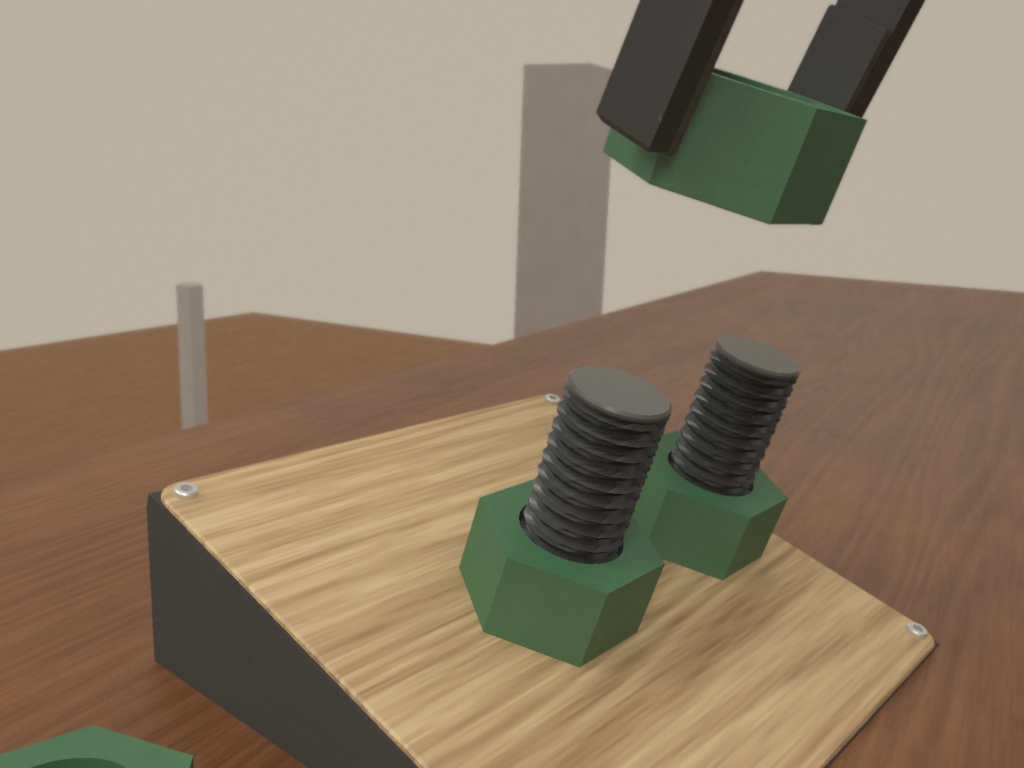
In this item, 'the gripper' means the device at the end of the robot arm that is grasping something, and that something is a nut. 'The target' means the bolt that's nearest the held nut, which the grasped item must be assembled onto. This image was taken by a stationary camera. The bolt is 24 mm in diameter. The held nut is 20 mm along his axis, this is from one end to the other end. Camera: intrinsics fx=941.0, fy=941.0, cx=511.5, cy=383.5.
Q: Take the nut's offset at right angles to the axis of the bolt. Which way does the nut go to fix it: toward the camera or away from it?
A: Toward the camera, 1.4 mm.
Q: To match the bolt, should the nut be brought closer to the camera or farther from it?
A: Closer
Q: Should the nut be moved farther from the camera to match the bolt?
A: No
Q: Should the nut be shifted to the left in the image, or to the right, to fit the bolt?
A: It should be shifted to the left.
